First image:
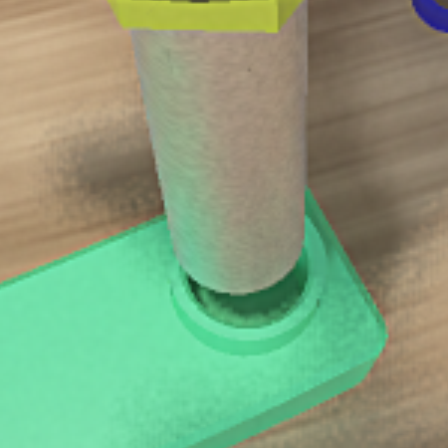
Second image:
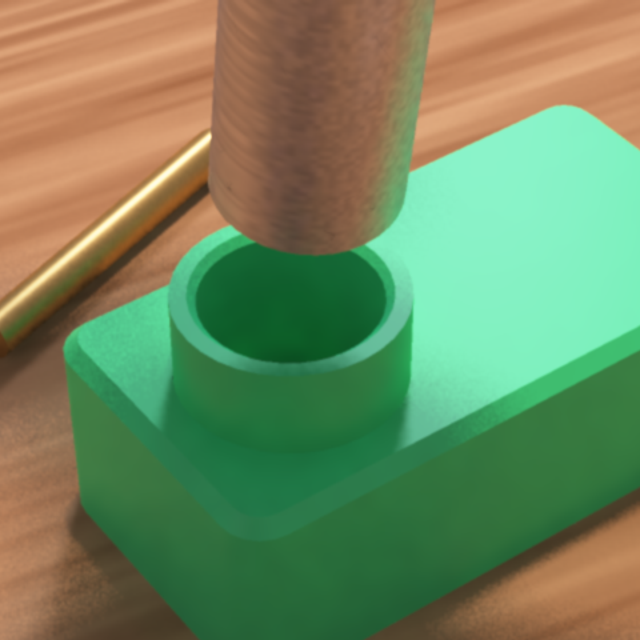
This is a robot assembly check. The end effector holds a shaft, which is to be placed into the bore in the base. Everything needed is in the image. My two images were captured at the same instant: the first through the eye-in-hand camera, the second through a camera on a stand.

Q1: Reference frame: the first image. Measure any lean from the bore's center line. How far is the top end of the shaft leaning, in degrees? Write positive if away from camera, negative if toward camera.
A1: +7°

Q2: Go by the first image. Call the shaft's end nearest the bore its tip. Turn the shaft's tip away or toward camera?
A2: away

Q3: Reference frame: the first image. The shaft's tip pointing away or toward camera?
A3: toward

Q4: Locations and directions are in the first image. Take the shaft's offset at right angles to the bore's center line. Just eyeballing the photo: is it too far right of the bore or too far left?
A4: It's too far left.

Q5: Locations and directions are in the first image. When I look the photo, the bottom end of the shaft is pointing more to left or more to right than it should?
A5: right

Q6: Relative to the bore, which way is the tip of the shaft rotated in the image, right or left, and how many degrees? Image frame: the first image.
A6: Right, 4 degrees

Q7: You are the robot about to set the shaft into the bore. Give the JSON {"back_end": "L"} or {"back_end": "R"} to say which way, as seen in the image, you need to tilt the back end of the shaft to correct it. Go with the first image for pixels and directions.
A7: {"back_end": "R"}
